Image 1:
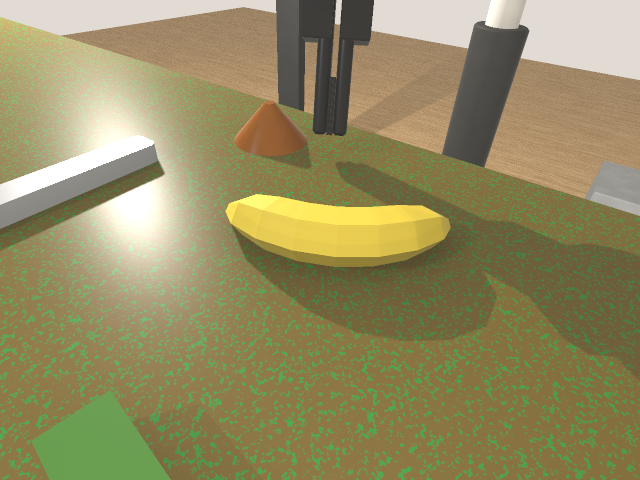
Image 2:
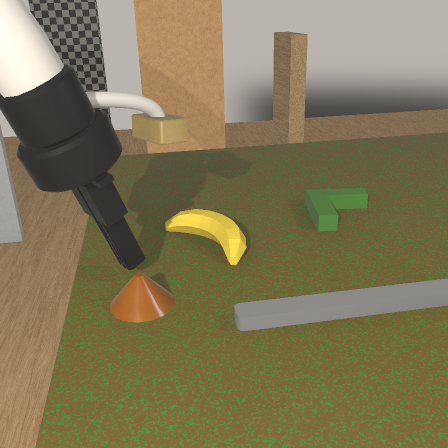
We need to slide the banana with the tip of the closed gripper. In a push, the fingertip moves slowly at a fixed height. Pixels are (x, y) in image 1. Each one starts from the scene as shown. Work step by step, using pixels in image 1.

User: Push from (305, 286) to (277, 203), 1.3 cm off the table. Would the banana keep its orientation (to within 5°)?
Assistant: Center of mass: (336, 230)
Looking along the push, its line passes 2.7 cm left of the center of mass.
Pushing on the left turns it clockwise.
Answer: No

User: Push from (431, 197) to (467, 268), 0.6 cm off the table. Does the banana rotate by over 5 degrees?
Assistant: Center of mass: (336, 230)
Looking along the push, its line passes 6.7 cm left of the center of mass.
Pushing on the left turns it clockwise.
Answer: Yes.
